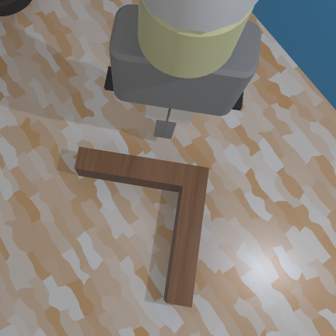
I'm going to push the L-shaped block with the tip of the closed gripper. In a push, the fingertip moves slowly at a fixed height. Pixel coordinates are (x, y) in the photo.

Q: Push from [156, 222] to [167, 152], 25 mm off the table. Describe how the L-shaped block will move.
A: It slides along with almost no turn.

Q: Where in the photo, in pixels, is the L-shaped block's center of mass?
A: [160, 204]

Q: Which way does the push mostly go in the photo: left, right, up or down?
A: up
